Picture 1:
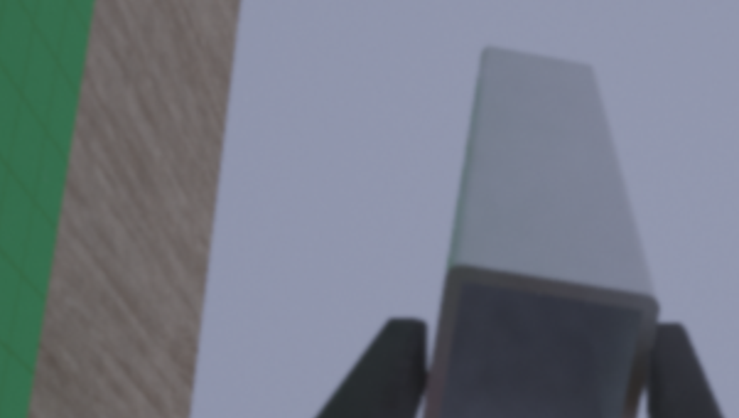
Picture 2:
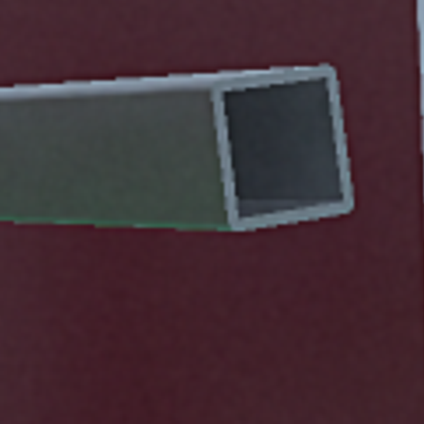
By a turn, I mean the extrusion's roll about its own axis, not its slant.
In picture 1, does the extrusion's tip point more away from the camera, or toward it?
Away
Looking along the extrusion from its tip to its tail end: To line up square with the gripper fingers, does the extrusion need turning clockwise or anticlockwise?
Clockwise
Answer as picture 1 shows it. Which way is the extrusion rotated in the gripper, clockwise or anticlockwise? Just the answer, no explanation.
Clockwise
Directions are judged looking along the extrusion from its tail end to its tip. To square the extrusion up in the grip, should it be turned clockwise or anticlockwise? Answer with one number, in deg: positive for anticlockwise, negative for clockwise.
+10
